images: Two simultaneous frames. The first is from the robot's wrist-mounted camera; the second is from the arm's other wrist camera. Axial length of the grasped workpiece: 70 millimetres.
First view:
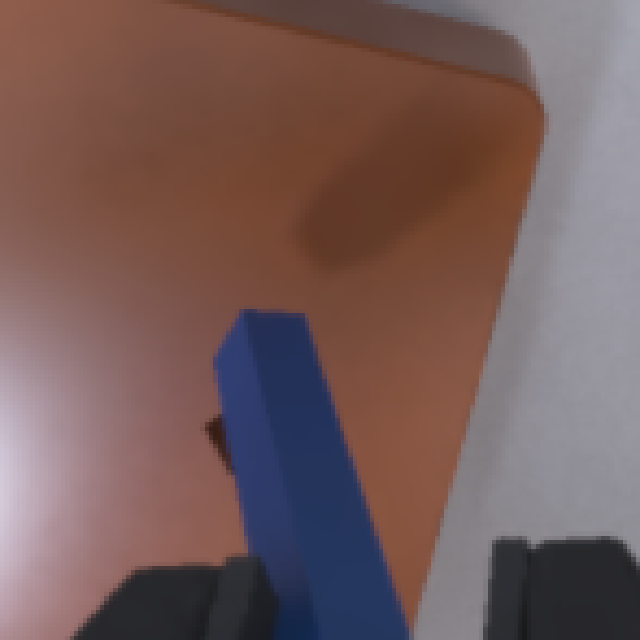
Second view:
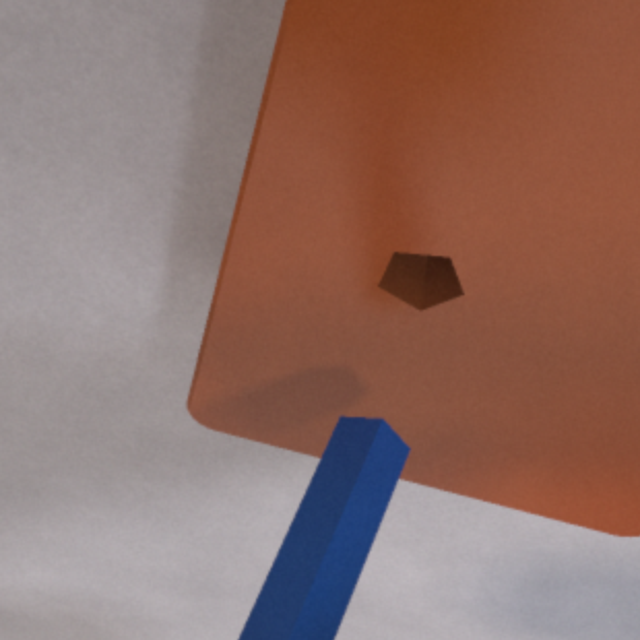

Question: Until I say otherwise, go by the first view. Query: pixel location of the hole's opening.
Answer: (254, 435)

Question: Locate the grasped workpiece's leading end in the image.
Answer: (266, 349)

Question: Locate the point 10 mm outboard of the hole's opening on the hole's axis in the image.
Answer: (239, 492)

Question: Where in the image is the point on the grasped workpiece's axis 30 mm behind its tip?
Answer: (321, 560)

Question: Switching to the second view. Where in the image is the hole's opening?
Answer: (421, 280)

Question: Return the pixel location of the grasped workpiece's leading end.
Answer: (372, 438)

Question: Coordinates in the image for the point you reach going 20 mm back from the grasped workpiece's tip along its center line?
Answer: (299, 609)

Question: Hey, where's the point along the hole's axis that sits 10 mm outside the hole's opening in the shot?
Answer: (410, 366)

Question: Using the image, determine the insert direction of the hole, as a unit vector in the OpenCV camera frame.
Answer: [0.09, -0.87, 0.48]

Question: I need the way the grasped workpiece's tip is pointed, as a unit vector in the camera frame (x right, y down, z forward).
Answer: [0.30, -0.80, 0.51]

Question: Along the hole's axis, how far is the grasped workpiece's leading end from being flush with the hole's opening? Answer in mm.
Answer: 10.0 mm

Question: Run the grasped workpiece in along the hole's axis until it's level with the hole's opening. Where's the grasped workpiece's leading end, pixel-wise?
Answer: (384, 358)

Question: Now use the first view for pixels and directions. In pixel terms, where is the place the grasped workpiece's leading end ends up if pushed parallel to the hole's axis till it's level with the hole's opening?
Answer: (279, 300)

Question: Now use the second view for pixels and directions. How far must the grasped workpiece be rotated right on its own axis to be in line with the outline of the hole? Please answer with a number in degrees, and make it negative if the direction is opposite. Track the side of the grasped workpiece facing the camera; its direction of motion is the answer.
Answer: 19.7

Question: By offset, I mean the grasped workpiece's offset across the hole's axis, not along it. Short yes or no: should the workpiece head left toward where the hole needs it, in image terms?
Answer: No

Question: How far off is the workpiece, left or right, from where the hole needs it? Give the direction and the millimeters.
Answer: 2.6 mm left

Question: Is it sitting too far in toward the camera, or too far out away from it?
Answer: Too far out away from it

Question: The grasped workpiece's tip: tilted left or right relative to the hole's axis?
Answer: Right

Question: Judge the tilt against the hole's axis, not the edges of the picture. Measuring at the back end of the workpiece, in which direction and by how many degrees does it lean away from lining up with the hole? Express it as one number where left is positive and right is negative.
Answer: +12.2°

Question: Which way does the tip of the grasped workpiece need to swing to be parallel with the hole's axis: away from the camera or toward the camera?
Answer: Toward

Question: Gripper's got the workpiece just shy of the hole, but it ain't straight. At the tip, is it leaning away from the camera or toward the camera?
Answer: Away
